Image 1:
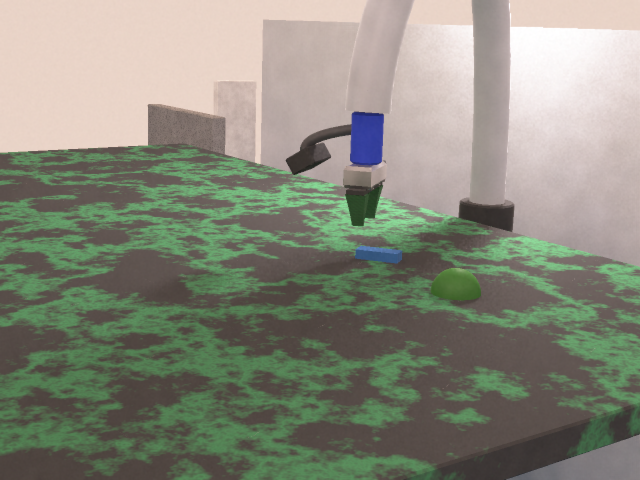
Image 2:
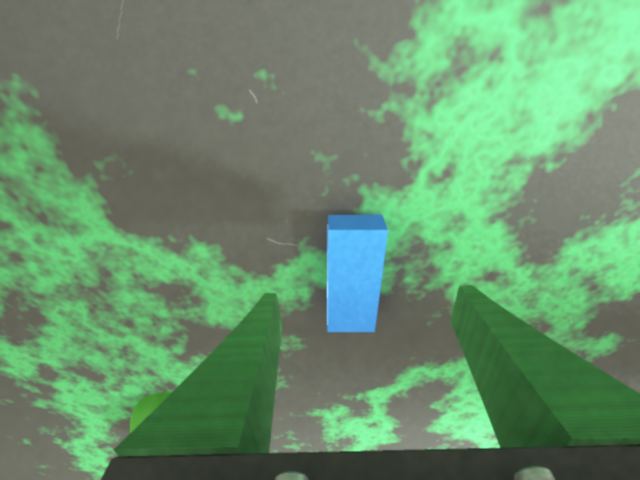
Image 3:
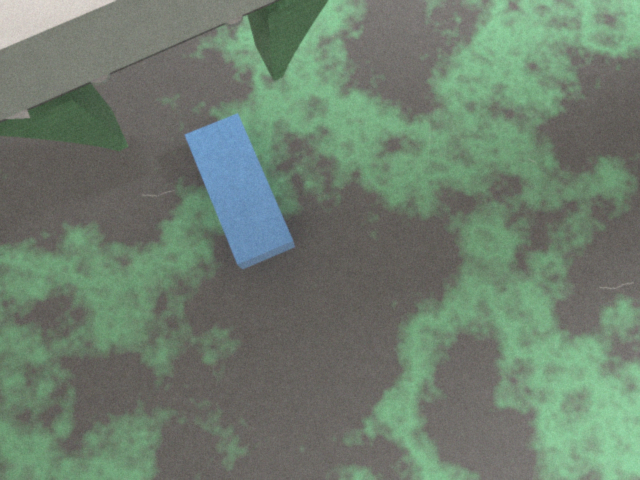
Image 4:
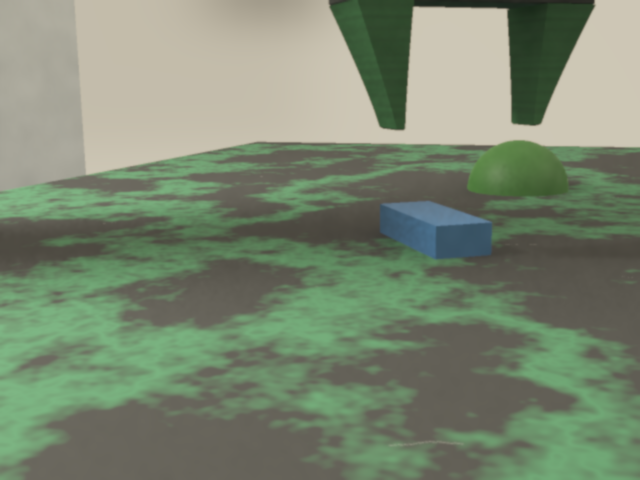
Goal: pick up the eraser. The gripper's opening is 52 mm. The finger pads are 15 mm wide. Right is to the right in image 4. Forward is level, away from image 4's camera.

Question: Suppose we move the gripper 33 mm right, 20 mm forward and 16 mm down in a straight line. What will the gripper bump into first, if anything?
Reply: Nothing
